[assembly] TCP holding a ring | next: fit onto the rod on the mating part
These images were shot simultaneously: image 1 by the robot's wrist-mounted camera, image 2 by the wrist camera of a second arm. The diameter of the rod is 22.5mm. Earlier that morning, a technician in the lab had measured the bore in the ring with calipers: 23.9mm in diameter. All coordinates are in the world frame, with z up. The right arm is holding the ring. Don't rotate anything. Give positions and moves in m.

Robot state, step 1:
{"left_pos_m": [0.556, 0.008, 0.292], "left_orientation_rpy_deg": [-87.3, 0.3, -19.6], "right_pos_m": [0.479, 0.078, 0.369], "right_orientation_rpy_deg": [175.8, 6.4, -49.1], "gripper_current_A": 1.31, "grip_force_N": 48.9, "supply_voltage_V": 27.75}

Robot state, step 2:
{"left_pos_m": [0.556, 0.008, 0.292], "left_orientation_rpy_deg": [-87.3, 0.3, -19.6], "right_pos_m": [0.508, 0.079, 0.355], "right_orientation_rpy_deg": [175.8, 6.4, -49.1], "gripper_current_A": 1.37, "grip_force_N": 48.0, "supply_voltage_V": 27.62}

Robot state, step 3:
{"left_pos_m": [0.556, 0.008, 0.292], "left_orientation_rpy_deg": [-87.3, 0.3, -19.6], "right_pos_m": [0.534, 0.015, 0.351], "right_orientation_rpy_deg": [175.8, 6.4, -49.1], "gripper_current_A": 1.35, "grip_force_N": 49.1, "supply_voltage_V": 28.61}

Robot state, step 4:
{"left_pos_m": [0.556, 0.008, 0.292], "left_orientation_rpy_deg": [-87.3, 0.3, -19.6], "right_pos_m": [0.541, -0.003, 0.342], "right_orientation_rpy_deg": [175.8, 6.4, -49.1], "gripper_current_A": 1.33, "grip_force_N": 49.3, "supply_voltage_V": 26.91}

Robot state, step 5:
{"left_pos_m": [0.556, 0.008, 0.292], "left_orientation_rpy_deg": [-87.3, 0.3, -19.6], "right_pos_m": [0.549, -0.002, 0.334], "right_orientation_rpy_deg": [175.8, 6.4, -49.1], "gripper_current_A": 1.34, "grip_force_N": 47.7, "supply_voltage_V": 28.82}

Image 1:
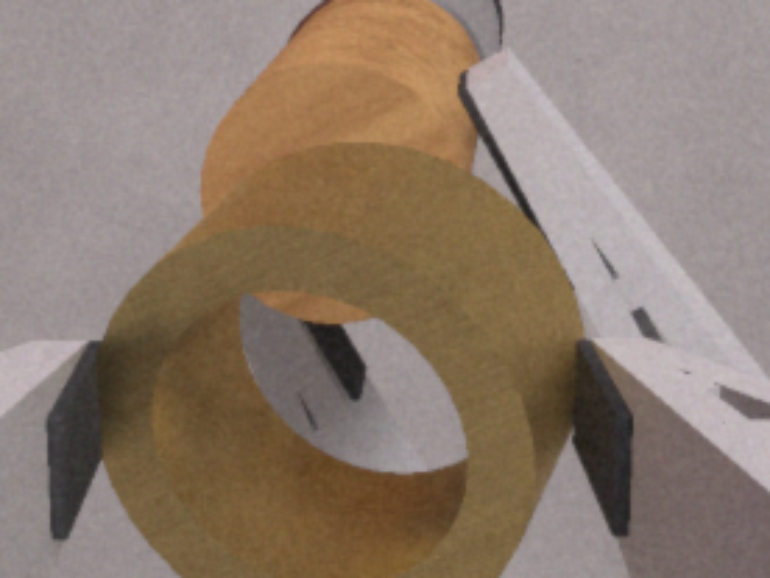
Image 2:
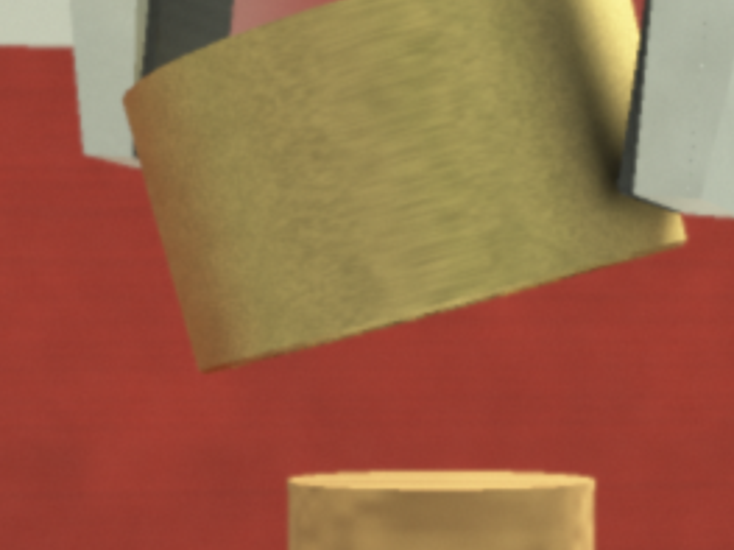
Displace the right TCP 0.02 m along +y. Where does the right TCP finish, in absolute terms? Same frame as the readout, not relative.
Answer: [0.549, 0.018, 0.334]
